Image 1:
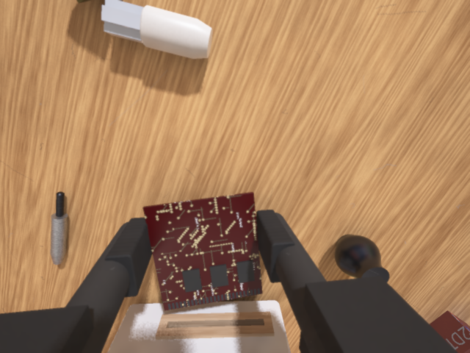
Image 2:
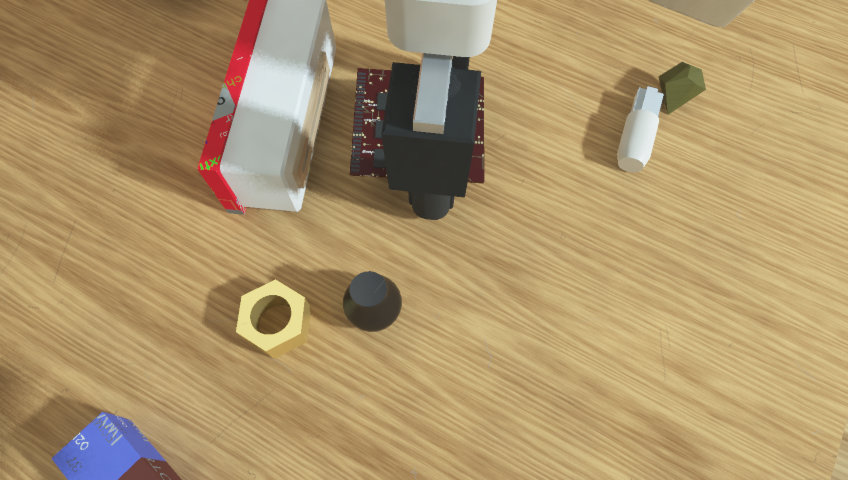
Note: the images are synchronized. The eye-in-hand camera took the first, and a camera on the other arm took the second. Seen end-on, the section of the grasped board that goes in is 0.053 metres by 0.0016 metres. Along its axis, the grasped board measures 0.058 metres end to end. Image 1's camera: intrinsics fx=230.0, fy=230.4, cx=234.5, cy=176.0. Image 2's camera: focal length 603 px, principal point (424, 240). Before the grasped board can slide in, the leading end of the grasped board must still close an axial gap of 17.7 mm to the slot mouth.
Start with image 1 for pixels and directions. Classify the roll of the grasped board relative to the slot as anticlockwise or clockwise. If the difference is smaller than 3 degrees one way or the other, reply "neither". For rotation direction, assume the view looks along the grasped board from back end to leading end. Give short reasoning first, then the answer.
Across its leading end, its midline runs from (166, 309) to (261, 293)
Matched to the slot, that would run from (167, 306) to (261, 296)
So it's rolled about 5° anticlockwise
Answer: anticlockwise

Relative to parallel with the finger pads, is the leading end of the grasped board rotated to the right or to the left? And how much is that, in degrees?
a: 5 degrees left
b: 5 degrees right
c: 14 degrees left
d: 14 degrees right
b

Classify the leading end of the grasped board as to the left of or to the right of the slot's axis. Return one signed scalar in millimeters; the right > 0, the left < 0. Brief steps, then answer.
Leading end at (214, 301), slot at (215, 323)
Gap along the axis ≈ 17.7 mm
Pushed straight in, it lands at (215, 325)
Its miss has a component of 0.3 px to the left
Scale that way ≈ 1.77 px/mm
Offset = 0.3 / 1.77 = 0.2 mm
Answer: -0.2

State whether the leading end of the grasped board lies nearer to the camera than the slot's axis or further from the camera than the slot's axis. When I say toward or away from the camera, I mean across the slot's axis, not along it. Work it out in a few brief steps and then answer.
Image 1: leading end at (214, 301), slot at (215, 323)
Image 2: leading end at (353, 120), slot at (315, 118)
Let g be the gap along the axis, d the offset away from image 1's camera, and s the offset to the right in image 1
s ≈ -0.1 mm
In image 1 it looks 10.1 mm out along the axis: 0.62 g + 0.78 d = 10.1
In image 2 it looks 16.9 mm out along the axis: 0.97 g + 0.22 d - 0.12 s = 16.9
Solving: g = 17.7 mm, d = -1.1 mm
Answer: nearer

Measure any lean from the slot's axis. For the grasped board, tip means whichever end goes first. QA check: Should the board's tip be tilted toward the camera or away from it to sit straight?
The tip should be tilted 6° away from the camera.

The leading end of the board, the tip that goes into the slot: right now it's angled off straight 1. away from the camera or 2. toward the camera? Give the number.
2

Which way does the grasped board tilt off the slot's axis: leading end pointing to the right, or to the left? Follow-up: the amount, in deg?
right, 5 degrees

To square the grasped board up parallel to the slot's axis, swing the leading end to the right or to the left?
left
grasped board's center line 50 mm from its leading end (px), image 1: (201, 215)
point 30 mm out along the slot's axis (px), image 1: (213, 281)
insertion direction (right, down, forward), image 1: [0.01, 0.94, 0.33]
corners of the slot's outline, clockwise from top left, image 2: (325, 66), (326, 72), (303, 174), (302, 169)
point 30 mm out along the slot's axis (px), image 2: (381, 124)
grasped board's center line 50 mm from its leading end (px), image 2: (465, 127)
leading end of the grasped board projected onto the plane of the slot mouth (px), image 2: (314, 116)

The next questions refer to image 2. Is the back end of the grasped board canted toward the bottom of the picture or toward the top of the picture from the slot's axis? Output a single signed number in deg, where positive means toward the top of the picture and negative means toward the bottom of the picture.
1

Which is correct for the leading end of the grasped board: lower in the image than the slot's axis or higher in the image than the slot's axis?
higher

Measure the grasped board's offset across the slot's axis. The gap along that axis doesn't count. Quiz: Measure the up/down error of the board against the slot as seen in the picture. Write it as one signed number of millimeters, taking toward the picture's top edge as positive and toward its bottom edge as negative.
+0.7 mm
